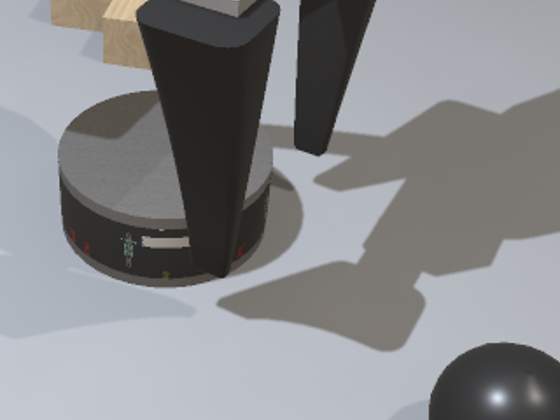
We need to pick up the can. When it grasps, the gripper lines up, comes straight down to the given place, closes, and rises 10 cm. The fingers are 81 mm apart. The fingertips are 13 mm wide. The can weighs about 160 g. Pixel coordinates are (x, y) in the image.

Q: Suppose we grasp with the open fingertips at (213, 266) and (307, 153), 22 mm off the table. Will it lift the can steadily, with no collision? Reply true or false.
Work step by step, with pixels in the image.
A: Way in: clear.
The fingers overlap it by 13 mm from their tips.
They only catch its edge, so the first finger pushes it aside.
Answer: false
